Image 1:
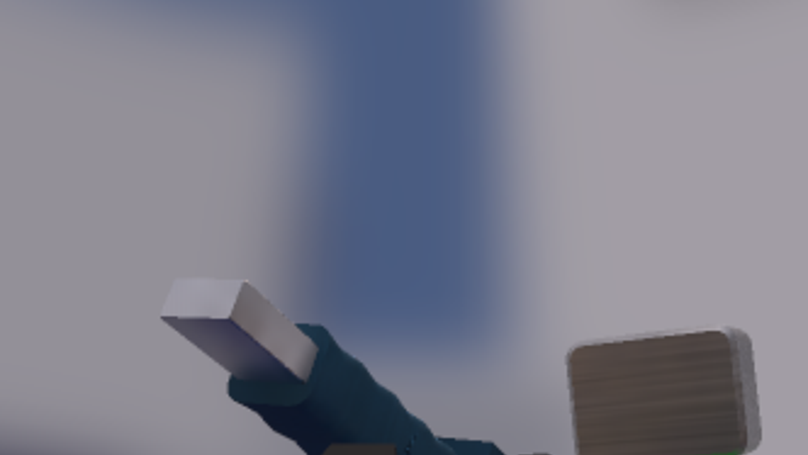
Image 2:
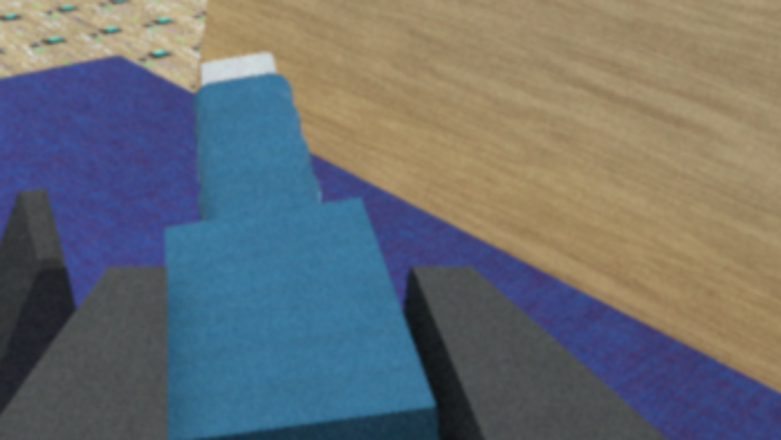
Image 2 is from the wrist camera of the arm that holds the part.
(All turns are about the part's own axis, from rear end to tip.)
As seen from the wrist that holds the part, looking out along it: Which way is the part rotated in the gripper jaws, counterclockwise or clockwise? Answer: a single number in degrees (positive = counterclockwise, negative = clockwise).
+10

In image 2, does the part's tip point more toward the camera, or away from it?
away

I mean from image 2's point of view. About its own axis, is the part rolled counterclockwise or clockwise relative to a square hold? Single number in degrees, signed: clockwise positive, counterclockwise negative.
-10

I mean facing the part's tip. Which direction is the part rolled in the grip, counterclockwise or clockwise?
clockwise

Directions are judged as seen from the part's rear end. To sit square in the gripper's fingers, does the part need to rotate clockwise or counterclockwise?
clockwise
